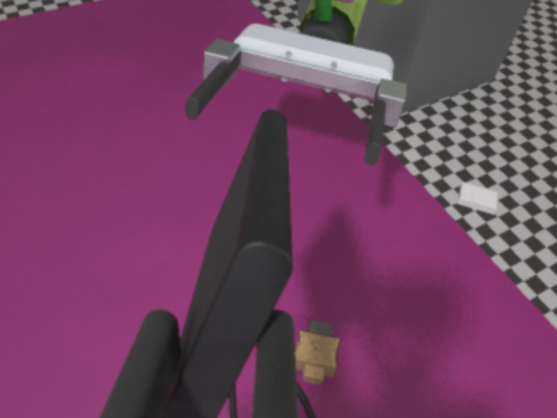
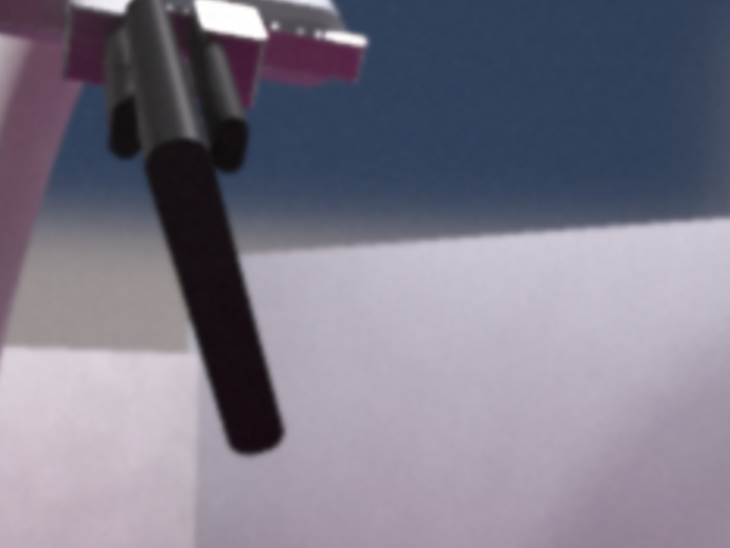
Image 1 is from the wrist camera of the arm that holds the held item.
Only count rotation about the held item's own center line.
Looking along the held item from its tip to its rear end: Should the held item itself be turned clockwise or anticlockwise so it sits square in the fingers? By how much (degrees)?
23.6° clockwise
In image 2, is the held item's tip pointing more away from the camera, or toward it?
toward
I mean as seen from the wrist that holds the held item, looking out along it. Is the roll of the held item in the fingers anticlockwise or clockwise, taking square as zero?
clockwise
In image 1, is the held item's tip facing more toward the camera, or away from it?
away
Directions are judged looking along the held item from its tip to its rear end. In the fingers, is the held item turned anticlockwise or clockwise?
anticlockwise
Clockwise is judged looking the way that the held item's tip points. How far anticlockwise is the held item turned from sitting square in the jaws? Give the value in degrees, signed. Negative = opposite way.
-23.6
